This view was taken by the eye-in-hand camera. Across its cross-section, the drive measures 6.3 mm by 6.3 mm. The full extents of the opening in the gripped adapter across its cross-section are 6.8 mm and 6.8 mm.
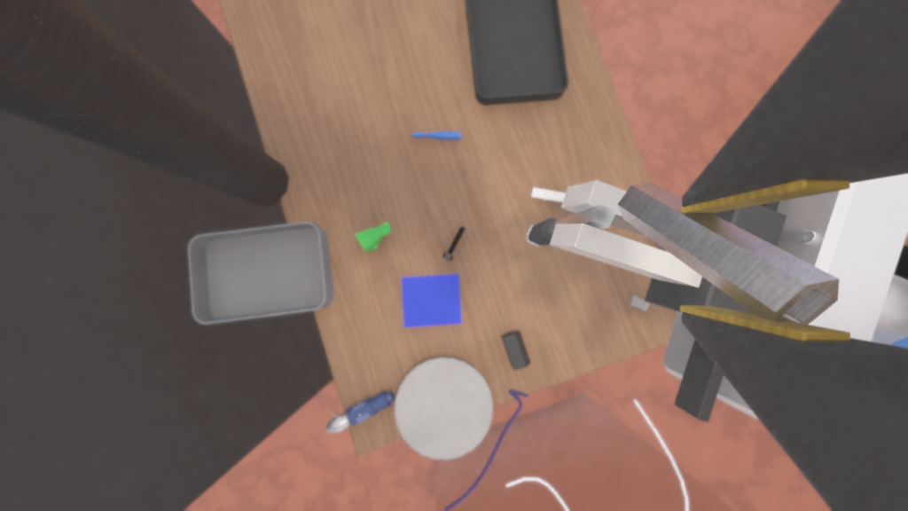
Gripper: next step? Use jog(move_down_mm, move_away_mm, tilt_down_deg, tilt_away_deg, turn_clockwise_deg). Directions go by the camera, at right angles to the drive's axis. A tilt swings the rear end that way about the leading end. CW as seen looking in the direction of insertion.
jog(1.6, -4.2, -34, -1, 1)
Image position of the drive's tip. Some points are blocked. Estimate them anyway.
[604, 215]
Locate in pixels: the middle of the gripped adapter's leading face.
[636, 200]
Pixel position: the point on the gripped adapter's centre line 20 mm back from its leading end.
[685, 231]
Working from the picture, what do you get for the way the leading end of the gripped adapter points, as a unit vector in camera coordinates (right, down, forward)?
[-0.17, -0.52, 0.84]
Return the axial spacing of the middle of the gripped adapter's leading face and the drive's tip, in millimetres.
14.1
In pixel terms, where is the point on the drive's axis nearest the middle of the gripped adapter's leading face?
[624, 210]
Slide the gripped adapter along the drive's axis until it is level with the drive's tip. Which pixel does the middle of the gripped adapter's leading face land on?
[614, 207]
